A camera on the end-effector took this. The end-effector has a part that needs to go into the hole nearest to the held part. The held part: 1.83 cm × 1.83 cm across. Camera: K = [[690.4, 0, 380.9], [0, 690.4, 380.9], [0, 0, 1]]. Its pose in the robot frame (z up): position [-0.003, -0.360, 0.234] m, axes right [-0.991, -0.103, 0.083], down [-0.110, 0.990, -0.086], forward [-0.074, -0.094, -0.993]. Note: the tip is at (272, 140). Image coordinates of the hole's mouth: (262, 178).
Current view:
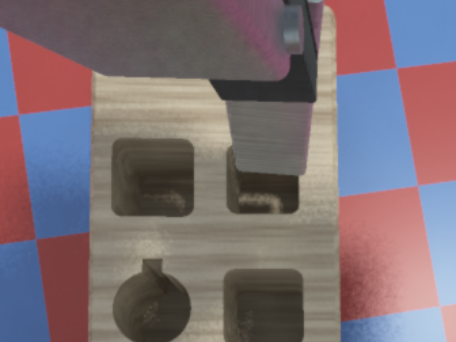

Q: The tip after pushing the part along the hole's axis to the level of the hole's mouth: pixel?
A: (277, 169)
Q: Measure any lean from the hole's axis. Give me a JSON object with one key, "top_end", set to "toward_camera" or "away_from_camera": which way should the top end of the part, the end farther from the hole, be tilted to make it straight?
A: {"top_end": "away_from_camera"}
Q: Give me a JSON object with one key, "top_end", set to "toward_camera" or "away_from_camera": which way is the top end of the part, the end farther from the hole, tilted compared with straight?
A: {"top_end": "toward_camera"}
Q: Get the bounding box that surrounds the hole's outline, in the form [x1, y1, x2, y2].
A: [226, 143, 299, 213]
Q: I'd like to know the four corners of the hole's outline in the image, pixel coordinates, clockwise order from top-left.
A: (226, 143), (298, 144), (299, 213), (226, 213)
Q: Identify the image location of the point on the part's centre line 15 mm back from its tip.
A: (271, 116)
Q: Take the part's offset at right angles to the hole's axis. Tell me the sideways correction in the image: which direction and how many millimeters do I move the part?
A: Left, 4.6 mm
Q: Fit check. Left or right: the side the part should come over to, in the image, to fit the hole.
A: Left
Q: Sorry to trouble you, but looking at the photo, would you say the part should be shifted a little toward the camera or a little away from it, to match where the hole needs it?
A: toward
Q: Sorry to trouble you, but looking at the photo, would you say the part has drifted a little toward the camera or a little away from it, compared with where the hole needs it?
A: away
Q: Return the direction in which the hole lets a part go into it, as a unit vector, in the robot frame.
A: [0.00, 0.00, -1.00]
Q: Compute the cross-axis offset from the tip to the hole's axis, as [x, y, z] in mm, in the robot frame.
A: [3.8, 3.4, 0.0]
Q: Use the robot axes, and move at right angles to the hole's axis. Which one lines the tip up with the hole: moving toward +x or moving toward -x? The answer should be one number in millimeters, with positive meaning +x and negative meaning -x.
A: 3.8
